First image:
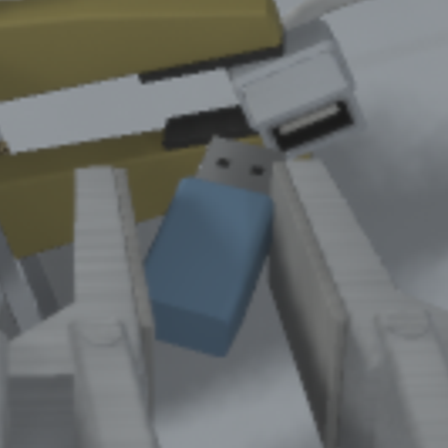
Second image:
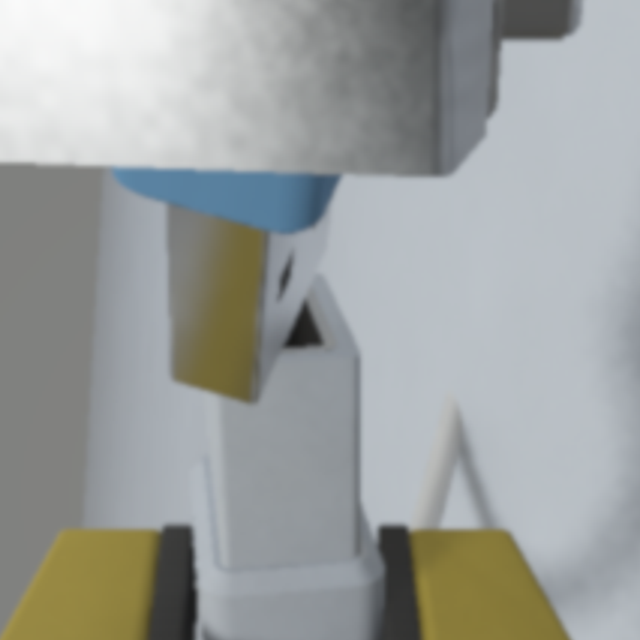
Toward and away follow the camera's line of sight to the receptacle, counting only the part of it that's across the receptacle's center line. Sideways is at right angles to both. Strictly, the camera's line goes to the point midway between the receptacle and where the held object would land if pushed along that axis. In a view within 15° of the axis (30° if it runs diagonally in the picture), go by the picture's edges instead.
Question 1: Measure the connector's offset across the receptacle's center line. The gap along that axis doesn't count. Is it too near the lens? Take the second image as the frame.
Yes
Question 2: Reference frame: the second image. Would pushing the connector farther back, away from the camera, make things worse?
No
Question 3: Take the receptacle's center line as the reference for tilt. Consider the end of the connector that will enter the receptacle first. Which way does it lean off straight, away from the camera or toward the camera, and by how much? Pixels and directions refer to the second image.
Away from the camera, 27.3°
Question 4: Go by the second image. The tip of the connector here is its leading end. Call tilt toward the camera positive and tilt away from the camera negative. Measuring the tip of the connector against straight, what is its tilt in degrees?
-27.3°
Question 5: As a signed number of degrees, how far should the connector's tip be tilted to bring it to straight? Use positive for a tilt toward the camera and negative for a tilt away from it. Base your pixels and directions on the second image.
+27.3°
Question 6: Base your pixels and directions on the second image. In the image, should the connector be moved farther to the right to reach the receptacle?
Yes
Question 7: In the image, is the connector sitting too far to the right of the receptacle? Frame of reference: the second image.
No
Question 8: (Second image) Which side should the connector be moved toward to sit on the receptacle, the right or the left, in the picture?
right
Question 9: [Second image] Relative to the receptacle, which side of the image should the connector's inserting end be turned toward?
Right
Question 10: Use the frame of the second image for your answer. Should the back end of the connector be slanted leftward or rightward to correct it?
It should be slanted leftward.
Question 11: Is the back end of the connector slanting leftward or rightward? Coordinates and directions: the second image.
It slants rightward.
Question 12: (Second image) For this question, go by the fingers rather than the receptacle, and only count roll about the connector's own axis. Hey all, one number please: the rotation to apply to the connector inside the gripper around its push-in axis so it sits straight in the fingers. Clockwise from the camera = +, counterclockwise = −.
3.2°
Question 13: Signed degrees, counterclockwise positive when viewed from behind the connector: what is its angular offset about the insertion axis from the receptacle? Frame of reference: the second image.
-23.8
